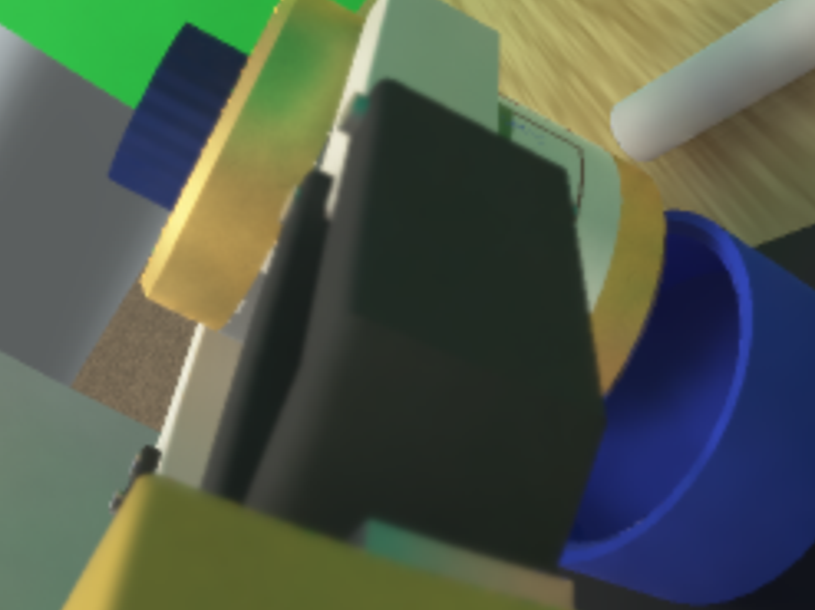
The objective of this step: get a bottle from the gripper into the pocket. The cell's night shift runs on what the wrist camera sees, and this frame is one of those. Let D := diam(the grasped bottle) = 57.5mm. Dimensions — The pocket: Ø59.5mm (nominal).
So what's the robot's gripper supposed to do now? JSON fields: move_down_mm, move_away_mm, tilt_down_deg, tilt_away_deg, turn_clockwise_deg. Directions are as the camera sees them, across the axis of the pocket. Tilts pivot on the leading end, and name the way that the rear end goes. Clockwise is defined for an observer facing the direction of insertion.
{"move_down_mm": 8.3, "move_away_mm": -10.3, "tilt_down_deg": -4, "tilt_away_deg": -8, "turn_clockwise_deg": 0}

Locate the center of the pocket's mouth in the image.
(603, 378)

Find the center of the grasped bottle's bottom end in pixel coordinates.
(575, 312)

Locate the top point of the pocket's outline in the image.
(680, 231)

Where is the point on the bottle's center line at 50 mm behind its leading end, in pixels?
(328, 194)

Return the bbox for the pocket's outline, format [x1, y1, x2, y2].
[497, 229, 732, 539]

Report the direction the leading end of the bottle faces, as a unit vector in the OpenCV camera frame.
[0.84, 0.46, 0.30]

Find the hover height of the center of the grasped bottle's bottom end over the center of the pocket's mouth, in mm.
5.1 mm

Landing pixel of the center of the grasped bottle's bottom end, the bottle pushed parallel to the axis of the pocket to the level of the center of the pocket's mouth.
(596, 323)
